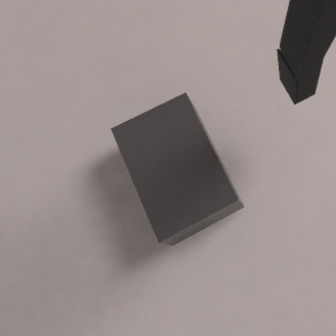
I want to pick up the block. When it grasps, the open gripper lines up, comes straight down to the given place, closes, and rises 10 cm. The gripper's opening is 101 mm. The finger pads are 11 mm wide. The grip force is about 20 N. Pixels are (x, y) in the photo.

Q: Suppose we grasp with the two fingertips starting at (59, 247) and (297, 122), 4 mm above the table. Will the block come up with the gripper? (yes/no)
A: yes
